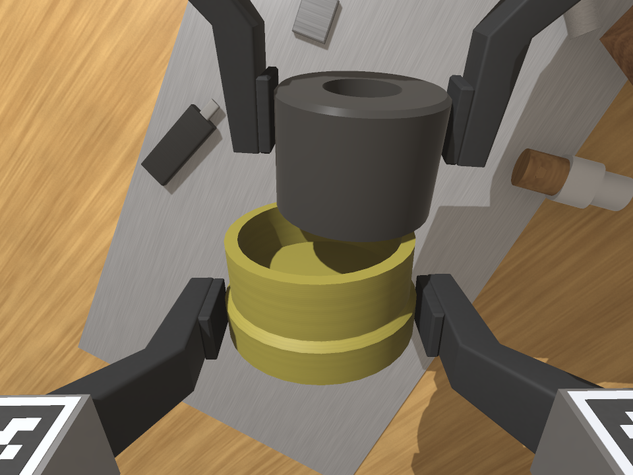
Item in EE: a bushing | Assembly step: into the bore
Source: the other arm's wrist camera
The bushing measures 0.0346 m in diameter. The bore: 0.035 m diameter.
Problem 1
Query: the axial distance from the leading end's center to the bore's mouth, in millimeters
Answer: 3.6
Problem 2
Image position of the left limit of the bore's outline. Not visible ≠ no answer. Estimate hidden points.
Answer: (239, 231)
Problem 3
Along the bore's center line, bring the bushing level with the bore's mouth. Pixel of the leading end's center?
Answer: (351, 215)
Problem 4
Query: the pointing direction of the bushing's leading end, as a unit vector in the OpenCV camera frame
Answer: [-0.03, 0.84, 0.55]
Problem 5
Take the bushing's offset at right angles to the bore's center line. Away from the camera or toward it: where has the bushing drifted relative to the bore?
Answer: Away from it
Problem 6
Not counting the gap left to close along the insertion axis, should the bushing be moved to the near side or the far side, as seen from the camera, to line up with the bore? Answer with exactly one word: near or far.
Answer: near
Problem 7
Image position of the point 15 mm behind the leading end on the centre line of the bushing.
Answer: (357, 136)
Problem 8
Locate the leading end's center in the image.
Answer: (352, 200)
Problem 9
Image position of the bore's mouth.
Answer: (319, 231)
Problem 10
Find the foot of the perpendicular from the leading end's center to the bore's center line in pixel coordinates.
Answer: (319, 216)
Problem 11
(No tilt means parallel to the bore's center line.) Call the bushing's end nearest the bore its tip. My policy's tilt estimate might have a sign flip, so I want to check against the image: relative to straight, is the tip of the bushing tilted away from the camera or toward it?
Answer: The tip is tilted away from the camera.
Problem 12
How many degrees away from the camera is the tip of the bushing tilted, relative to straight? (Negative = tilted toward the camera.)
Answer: 5°
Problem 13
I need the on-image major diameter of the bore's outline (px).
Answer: 164
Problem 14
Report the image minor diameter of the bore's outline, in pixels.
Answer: 74
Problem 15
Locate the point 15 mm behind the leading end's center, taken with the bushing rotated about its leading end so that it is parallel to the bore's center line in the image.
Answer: (353, 134)
